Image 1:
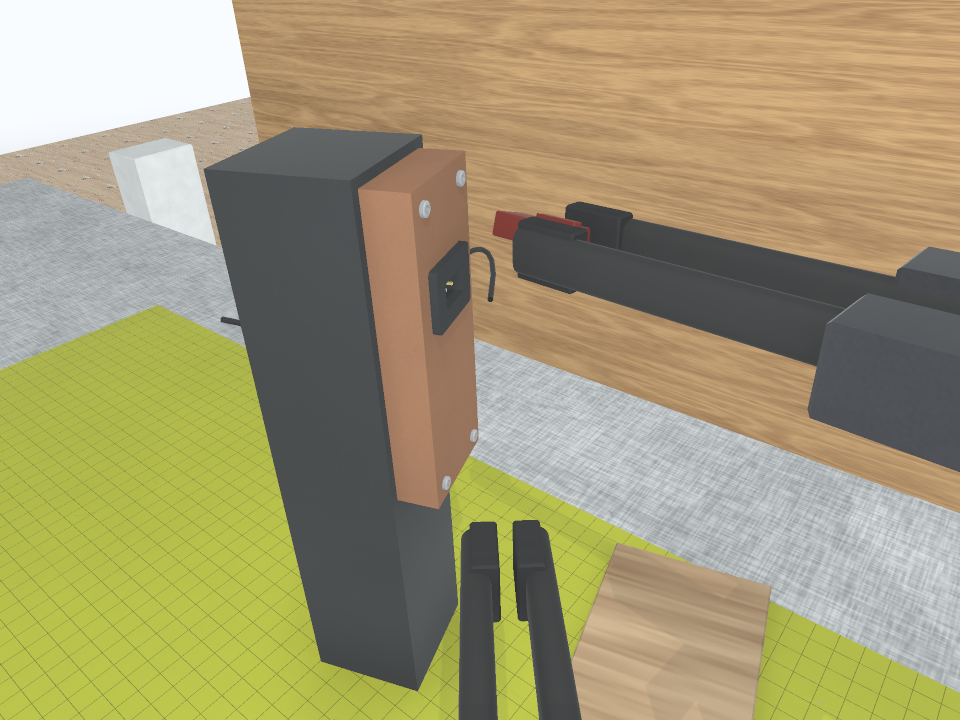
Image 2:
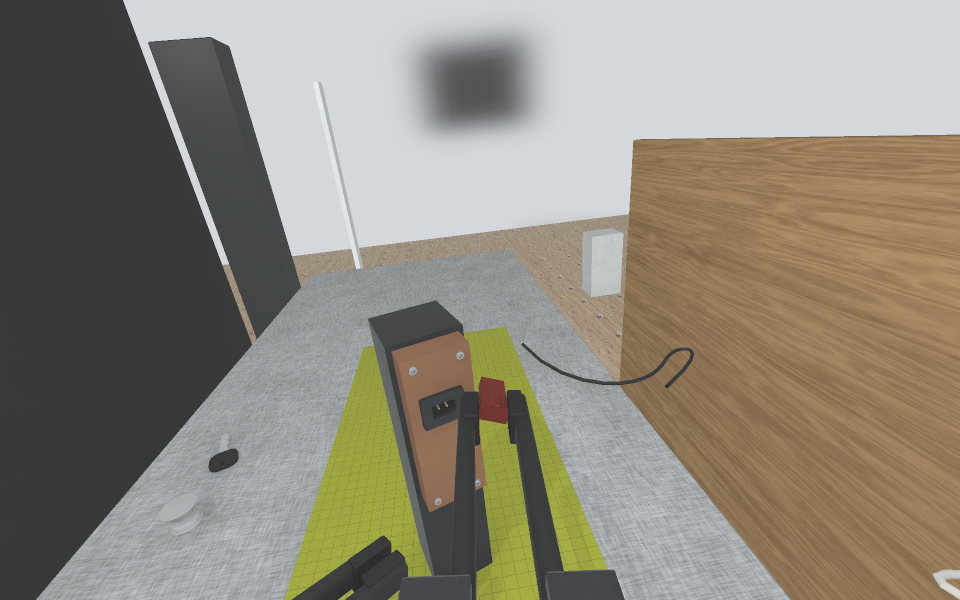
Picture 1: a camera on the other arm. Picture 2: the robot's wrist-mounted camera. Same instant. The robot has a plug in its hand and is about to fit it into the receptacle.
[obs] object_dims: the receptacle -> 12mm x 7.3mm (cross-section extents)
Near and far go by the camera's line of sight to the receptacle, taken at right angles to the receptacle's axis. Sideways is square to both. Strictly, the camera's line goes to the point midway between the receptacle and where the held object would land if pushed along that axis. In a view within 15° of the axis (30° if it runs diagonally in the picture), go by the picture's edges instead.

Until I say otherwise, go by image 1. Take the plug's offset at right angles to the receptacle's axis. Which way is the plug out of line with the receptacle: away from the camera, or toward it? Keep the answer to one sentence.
It is out of line away from the camera.
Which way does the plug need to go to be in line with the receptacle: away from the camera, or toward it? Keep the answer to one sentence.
It needs to go toward the camera.
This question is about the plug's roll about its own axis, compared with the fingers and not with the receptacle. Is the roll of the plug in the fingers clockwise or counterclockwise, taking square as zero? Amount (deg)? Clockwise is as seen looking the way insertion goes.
clockwise, 15°
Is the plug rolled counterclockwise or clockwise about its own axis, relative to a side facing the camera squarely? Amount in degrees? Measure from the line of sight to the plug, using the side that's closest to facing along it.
counterclockwise, 7°
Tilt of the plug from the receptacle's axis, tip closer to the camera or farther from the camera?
farther
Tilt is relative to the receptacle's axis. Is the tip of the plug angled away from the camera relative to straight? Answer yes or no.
yes
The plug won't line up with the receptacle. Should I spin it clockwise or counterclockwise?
Spin it 19° counterclockwise.
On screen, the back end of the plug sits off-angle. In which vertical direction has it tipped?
Down
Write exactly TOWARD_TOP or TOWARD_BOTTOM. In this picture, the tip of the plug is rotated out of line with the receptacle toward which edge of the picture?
TOWARD_TOP
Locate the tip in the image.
(507, 223)
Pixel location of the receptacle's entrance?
(454, 287)
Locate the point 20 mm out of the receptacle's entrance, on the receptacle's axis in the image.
(528, 296)
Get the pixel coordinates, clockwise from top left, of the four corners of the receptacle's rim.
(462, 265), (463, 290), (447, 310), (445, 284)
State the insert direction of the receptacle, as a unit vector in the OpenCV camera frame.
[-0.94, -0.15, 0.30]
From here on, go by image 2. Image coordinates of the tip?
(491, 384)
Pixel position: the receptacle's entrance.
(444, 409)
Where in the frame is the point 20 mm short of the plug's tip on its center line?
(493, 409)
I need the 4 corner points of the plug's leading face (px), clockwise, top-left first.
(481, 376), (504, 380), (500, 392), (478, 387)
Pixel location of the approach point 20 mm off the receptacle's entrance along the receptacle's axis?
(460, 433)
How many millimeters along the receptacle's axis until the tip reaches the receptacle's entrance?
7 mm
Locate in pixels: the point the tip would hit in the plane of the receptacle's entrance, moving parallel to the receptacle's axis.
(484, 377)
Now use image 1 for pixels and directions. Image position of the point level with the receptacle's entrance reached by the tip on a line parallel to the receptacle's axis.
(482, 221)
